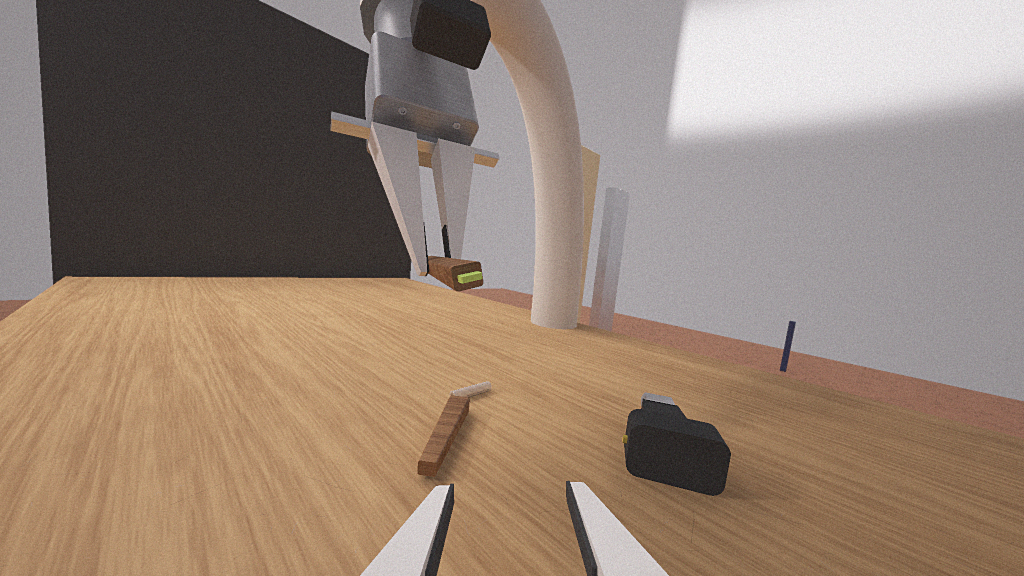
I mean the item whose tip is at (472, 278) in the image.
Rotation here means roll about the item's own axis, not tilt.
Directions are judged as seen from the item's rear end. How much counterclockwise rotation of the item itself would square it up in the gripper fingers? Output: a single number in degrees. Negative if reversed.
+14
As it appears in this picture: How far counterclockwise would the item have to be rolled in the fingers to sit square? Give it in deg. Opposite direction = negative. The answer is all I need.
-14
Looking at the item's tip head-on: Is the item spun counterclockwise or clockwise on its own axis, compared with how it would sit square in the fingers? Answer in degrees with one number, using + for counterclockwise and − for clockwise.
+14
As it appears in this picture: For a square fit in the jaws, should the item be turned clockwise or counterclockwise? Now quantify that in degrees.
Clockwise, 14°
